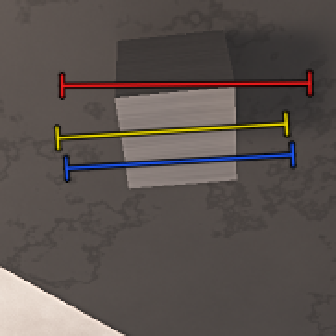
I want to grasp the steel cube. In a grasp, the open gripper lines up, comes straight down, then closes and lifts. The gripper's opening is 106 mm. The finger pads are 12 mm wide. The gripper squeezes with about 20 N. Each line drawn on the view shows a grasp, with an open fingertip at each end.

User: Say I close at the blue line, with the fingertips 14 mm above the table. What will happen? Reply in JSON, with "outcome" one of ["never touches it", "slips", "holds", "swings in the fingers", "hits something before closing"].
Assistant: {"outcome": "never touches it"}
